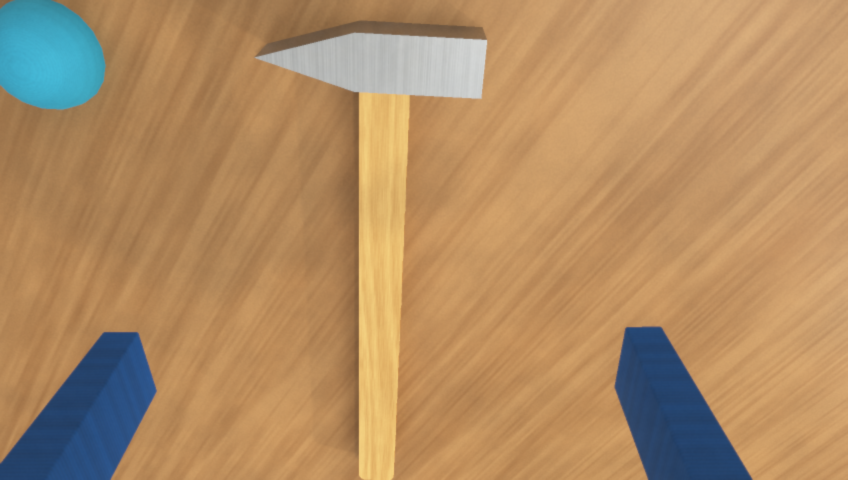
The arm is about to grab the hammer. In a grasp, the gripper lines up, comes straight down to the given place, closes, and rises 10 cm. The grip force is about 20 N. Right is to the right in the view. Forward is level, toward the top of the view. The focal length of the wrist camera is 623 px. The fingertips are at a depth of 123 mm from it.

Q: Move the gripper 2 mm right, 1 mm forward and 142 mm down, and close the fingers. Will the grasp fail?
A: Yes.
